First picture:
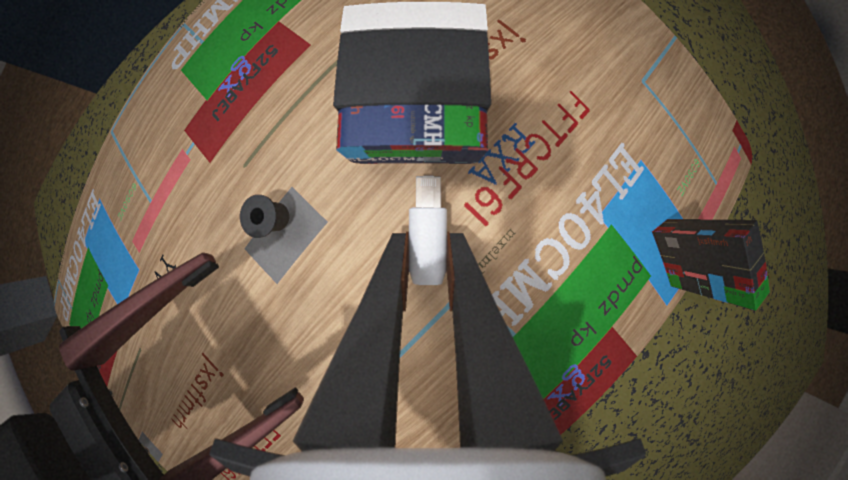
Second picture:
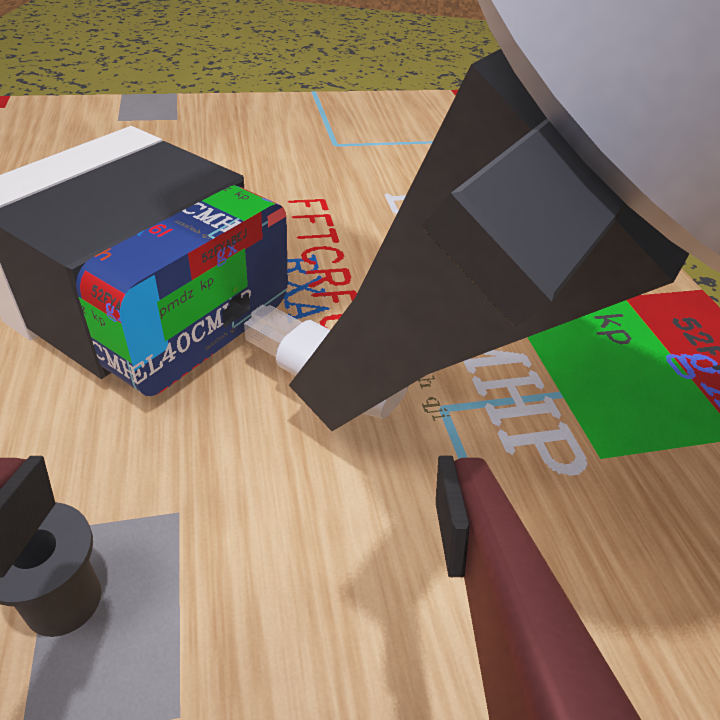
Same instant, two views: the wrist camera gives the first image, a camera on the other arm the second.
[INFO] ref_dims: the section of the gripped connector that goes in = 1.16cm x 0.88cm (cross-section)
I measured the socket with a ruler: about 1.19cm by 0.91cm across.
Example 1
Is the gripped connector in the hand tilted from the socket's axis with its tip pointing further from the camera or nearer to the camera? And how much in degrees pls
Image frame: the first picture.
0.1° further

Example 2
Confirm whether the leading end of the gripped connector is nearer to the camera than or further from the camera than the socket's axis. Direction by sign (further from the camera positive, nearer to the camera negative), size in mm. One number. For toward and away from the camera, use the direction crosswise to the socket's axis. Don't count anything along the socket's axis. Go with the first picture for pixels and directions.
-0.1

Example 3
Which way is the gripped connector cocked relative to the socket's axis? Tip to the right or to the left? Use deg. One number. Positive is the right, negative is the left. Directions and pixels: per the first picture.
0.0

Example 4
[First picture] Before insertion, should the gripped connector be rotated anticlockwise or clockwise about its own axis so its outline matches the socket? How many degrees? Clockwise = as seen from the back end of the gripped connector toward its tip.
0.0°

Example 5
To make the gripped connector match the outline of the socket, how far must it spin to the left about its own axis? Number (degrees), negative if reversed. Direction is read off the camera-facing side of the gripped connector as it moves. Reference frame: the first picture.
0.0

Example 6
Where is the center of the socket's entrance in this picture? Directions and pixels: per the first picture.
[428, 159]

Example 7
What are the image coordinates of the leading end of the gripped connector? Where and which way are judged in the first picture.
[428, 177]

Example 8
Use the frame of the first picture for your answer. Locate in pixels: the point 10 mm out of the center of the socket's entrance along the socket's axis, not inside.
[428, 179]

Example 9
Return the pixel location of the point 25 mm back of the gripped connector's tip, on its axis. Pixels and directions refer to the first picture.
[427, 229]

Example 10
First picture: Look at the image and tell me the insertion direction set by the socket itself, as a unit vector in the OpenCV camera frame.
[0.01, -1.00, -0.06]

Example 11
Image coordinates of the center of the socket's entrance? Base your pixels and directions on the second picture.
[236, 310]

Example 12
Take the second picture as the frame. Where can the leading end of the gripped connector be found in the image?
[257, 321]

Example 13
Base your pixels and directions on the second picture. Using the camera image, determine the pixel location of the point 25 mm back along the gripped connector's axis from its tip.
[320, 357]

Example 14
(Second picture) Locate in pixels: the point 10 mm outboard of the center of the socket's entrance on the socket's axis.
[260, 323]

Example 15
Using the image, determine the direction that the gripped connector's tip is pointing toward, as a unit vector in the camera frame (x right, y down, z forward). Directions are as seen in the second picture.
[-0.81, -0.44, 0.38]

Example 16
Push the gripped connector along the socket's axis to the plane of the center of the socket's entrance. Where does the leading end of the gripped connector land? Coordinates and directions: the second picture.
[236, 310]

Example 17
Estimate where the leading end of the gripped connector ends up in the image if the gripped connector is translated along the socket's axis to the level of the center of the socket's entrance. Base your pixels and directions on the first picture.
[428, 159]

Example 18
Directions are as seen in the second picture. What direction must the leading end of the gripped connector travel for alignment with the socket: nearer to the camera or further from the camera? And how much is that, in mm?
0.1 mm further

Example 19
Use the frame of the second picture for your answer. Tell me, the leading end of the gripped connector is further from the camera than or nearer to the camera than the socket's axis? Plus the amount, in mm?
0.1 mm nearer
